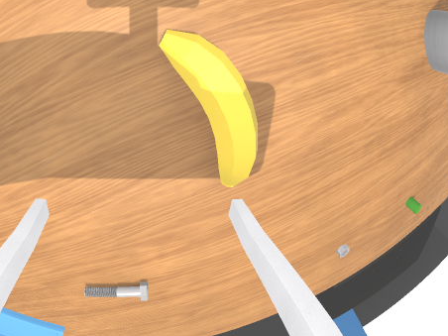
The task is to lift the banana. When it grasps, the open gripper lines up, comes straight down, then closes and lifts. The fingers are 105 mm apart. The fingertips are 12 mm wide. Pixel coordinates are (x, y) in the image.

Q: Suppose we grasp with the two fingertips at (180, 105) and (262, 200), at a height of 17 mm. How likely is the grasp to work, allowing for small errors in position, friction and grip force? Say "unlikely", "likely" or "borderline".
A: unlikely
